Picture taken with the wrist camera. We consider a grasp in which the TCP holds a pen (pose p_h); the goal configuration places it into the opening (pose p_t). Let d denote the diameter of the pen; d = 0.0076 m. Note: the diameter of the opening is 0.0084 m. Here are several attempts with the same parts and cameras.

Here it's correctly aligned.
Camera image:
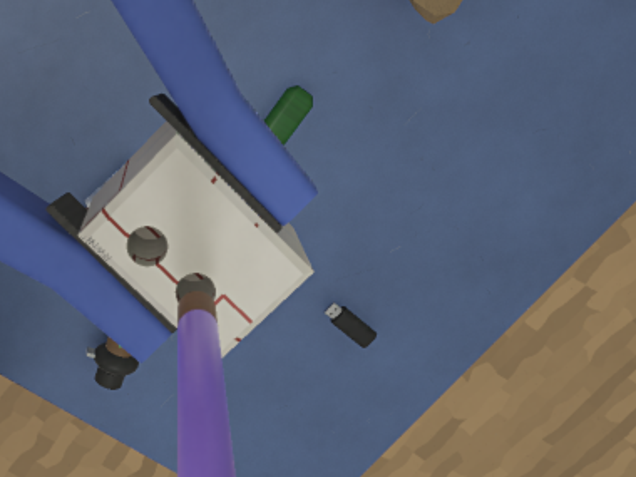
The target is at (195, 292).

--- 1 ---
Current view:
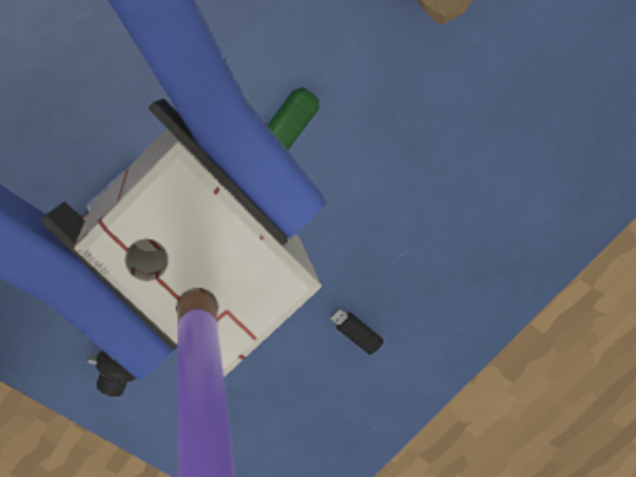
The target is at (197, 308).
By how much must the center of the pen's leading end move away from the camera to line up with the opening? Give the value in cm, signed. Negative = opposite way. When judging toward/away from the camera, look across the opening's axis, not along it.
0.01
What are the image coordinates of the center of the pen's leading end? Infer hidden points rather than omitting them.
(196, 308)
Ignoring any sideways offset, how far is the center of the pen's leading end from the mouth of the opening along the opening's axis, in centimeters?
0.02 cm

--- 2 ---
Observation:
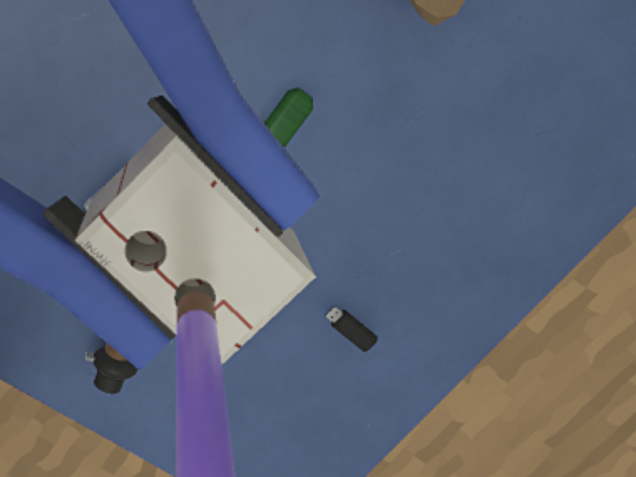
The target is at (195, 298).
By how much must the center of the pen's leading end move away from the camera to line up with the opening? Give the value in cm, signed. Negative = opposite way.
-0.01
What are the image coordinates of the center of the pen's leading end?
(195, 308)
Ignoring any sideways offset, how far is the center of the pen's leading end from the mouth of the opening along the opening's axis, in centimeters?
0.66 cm

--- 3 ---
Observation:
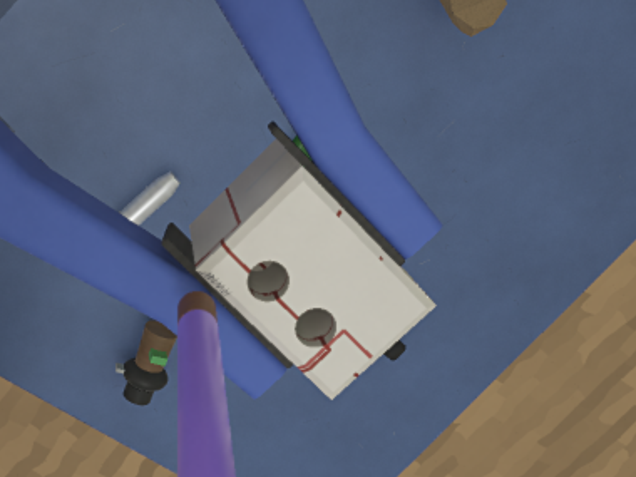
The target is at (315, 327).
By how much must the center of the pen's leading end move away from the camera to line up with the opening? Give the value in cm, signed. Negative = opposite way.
1.20
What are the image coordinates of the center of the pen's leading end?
(196, 308)
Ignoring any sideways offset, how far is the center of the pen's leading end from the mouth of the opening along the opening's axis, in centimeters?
0.15 cm

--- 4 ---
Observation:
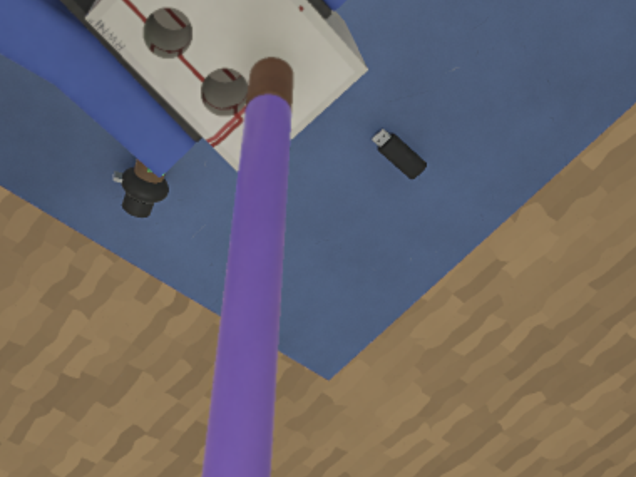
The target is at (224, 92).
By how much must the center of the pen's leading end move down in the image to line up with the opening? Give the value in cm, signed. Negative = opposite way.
0.34
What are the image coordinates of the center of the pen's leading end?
(271, 74)
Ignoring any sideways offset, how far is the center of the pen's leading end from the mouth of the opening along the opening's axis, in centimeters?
0.09 cm

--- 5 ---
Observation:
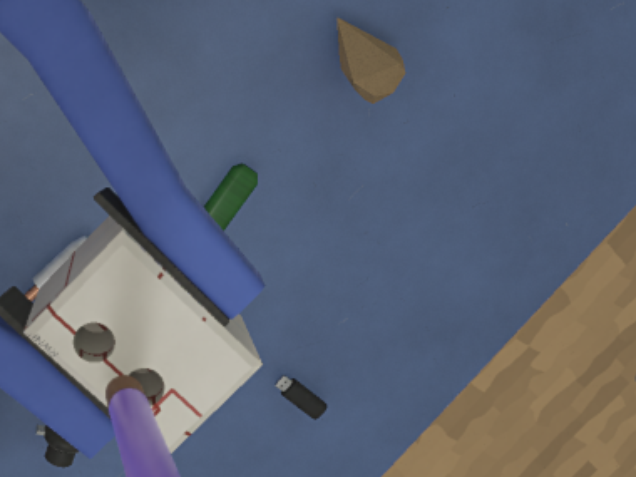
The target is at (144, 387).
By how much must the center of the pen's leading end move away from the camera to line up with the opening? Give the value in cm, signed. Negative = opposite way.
0.02
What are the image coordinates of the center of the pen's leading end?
(123, 392)
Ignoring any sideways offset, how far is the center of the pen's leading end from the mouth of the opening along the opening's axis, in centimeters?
0.32 cm

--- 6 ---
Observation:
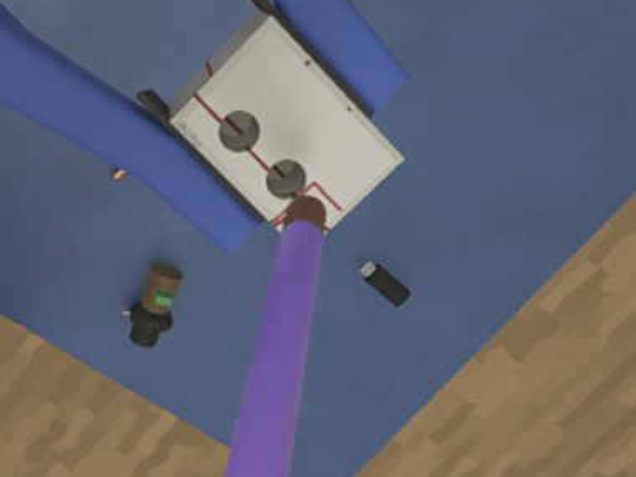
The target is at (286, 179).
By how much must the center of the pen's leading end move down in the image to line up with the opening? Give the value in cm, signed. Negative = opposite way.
-0.19
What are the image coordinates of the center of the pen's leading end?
(306, 212)
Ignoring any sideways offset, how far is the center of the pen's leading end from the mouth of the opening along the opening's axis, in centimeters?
Can't tell exactly when looking along the axis: probably 0.70 to 3.00 cm. A side view would settle it.
